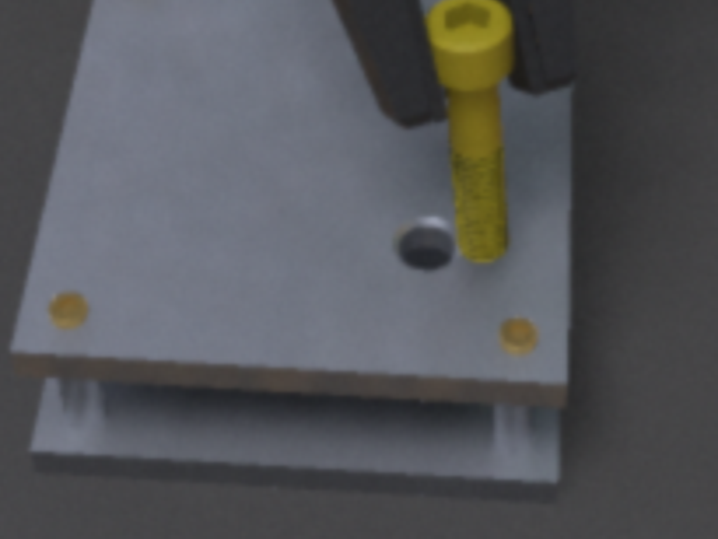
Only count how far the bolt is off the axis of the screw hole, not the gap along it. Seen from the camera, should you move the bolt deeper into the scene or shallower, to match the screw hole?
Deeper
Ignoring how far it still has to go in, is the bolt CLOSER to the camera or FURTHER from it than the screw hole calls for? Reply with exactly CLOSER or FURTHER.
CLOSER
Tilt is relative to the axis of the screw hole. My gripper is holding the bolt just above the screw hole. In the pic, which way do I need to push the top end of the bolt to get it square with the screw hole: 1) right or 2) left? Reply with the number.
1
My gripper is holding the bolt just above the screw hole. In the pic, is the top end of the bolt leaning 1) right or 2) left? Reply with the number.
2
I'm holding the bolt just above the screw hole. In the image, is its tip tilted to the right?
Yes
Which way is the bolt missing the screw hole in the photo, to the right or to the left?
It's missing it to the right.
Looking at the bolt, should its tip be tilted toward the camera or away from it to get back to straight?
away
